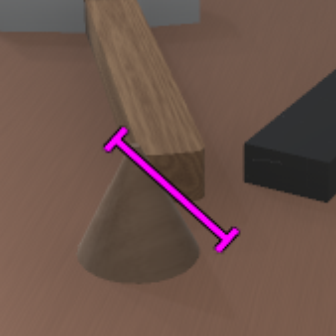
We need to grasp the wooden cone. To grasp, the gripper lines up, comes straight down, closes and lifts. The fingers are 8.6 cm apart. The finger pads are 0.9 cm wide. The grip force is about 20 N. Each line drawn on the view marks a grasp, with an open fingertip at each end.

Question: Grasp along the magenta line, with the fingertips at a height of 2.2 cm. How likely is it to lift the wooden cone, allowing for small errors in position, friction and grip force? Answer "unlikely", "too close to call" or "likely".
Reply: unlikely
